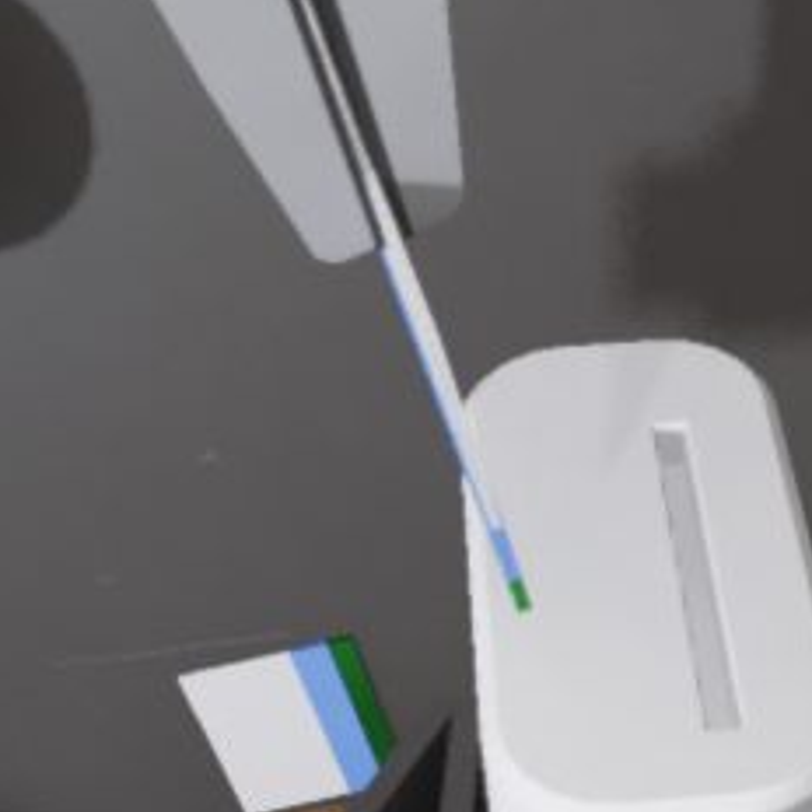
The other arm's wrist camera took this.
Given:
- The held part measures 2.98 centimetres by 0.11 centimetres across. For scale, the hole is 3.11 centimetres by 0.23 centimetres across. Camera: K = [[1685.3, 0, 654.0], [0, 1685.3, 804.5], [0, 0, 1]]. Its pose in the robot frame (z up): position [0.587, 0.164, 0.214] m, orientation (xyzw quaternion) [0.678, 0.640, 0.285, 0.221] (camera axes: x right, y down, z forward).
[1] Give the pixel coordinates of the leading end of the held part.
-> [463, 451]
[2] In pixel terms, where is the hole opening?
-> [695, 564]
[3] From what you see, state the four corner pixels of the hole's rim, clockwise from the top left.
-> [655, 426], [684, 424], [743, 725], [708, 728]
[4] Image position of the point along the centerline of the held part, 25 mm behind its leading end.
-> [374, 193]
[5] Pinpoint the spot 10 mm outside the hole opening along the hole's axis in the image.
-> [698, 457]
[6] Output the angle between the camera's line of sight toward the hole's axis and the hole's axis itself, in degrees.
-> 46°
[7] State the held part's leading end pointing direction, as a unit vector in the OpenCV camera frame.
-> [0.11, 0.43, 0.90]
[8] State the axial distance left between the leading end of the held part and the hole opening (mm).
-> 4.6 mm
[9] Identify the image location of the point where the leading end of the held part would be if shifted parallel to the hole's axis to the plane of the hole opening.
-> [469, 498]
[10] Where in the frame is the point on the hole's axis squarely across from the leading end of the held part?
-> [697, 517]
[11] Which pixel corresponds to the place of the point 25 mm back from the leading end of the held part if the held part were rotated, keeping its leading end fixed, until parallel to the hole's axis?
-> [427, 133]
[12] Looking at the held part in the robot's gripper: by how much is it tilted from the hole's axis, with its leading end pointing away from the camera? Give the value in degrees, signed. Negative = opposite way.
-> 12
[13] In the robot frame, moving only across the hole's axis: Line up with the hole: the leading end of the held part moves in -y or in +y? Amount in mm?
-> +y, 16.1 mm
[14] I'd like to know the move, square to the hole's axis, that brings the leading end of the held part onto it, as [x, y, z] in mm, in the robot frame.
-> [1.6, 16.1, 8.6]
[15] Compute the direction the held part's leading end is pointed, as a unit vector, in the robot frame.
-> [0.92, 0.13, -0.37]
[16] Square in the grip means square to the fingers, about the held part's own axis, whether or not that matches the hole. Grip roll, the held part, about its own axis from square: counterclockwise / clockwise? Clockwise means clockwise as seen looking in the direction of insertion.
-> Clockwise
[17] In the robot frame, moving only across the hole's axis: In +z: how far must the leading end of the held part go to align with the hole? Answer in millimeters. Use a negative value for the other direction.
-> 8.6
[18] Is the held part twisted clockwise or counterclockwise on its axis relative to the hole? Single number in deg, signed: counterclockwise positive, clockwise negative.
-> 12
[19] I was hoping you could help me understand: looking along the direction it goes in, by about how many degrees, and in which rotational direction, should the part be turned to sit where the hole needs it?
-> 12° clockwise
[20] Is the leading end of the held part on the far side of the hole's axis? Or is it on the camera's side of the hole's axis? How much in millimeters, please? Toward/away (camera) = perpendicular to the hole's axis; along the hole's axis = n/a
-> Far side, 8.0 mm
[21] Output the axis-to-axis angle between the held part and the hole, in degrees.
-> 14°
